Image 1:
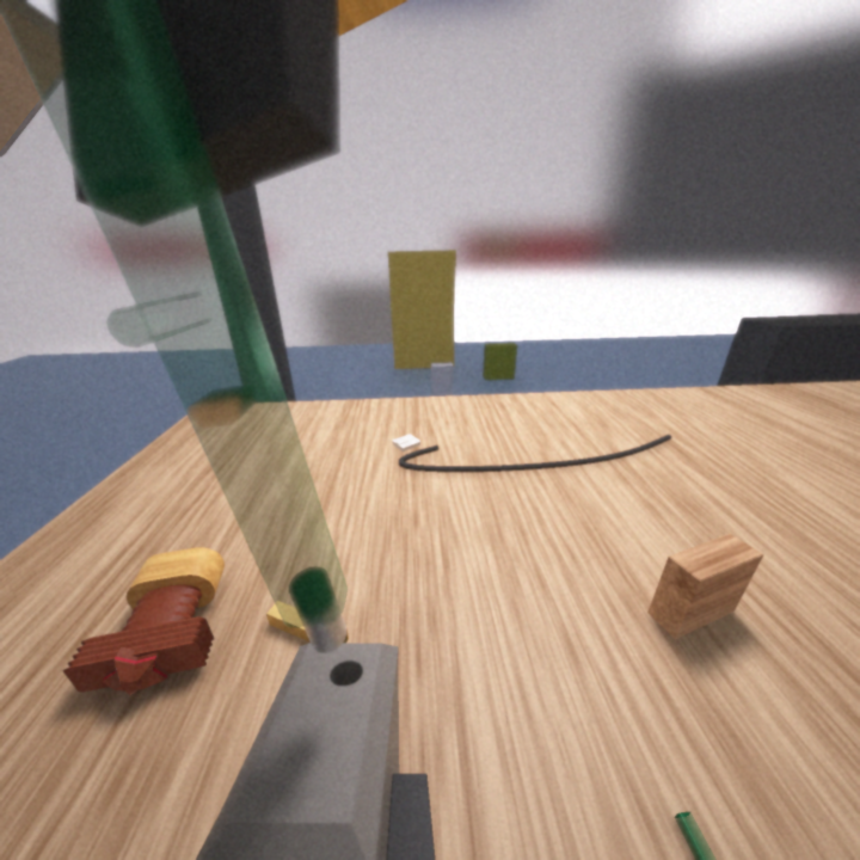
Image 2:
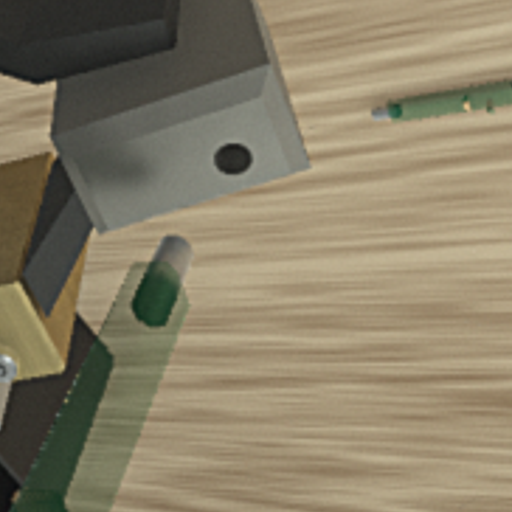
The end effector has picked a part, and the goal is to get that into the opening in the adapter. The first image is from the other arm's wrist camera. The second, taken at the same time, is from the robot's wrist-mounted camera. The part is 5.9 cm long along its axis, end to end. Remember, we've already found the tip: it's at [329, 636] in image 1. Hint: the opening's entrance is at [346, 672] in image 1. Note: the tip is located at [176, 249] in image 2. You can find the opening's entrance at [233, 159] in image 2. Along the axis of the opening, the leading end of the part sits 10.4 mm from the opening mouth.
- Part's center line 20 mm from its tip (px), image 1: [269, 481]
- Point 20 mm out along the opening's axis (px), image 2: [259, 305]
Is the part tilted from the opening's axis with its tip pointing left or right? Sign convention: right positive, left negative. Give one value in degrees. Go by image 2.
20.8
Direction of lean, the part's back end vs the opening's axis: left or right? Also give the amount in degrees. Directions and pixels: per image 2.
Left, 20.8°
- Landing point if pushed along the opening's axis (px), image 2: [171, 179]
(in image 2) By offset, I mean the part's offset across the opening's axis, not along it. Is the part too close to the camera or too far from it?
Too far
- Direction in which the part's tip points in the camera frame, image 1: [0.14, 0.89, 0.44]
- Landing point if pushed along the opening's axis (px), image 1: [332, 724]
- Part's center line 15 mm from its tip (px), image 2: [123, 370]
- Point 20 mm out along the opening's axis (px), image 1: [342, 524]
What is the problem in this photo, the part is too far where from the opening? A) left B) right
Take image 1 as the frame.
A
